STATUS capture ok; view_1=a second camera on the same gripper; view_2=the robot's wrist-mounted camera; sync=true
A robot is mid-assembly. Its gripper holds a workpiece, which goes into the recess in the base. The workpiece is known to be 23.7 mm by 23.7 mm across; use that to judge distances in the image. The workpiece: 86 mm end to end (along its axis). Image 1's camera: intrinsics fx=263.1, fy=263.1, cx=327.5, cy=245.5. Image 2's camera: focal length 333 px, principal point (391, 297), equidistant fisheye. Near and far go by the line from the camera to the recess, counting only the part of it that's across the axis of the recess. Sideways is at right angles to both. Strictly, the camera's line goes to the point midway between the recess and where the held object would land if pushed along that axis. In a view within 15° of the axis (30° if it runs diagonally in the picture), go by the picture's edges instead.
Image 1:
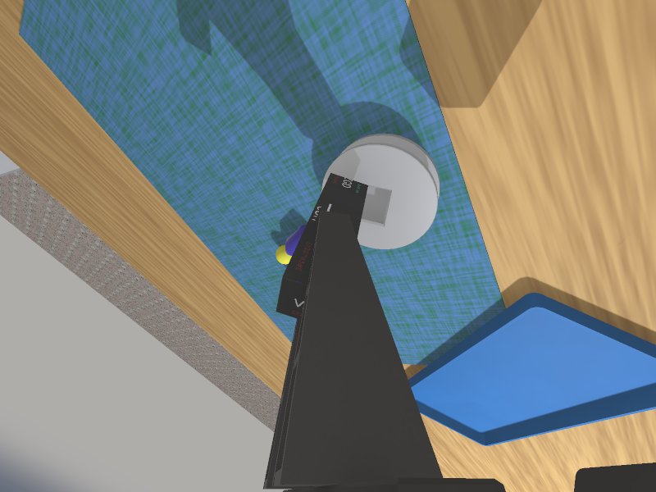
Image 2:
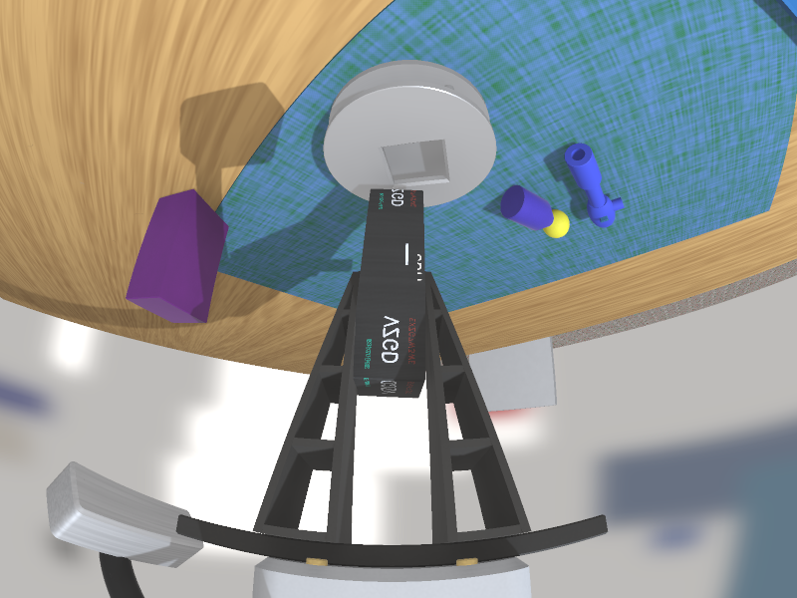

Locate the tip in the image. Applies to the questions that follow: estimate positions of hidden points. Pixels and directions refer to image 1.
(344, 195)
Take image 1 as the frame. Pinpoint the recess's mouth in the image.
(367, 204)
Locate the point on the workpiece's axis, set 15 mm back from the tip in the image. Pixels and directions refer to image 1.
(339, 207)
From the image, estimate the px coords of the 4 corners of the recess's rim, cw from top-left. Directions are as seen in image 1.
(350, 183), (389, 191), (382, 225), (347, 216)
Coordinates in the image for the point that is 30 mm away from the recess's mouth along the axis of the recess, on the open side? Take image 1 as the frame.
(354, 229)
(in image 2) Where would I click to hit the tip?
(396, 207)
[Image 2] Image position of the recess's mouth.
(416, 165)
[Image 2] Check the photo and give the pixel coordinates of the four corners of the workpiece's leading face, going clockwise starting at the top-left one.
(371, 188), (422, 190), (418, 224), (373, 222)
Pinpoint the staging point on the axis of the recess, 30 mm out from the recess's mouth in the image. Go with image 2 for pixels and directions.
(418, 217)
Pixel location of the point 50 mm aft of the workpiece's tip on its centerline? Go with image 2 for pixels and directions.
(391, 298)
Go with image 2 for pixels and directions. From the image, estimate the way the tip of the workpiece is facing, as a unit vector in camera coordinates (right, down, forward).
[0.04, -0.86, 0.50]
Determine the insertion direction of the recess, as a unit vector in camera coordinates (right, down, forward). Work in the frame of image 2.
[0.02, -0.93, 0.36]
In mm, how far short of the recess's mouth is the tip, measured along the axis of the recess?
13.9 mm
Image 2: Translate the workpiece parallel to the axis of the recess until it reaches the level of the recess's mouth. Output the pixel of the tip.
(396, 185)
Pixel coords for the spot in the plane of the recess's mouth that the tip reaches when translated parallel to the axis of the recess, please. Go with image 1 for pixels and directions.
(350, 185)
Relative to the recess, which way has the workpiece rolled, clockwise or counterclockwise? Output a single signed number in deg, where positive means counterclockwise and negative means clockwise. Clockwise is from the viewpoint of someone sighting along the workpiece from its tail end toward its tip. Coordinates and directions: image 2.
-12.3
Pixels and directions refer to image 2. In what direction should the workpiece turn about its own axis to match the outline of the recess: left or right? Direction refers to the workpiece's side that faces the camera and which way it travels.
left
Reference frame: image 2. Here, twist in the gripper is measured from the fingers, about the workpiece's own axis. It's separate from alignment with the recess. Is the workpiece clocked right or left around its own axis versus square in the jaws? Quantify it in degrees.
right, 0.3°
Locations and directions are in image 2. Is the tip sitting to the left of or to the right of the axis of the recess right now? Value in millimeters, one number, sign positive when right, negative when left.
-9.5
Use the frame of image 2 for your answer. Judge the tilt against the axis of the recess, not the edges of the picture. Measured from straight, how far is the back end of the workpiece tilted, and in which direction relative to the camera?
9.0°, toward the camera
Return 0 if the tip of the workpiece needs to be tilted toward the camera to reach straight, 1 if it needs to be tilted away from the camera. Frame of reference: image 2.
0
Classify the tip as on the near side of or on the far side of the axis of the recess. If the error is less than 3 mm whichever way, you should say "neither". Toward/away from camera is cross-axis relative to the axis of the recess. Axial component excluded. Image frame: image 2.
far side
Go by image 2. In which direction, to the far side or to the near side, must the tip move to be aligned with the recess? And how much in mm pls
near side, 14.6 mm
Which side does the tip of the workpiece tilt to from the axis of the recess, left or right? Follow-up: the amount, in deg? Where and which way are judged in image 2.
right, 1.1°
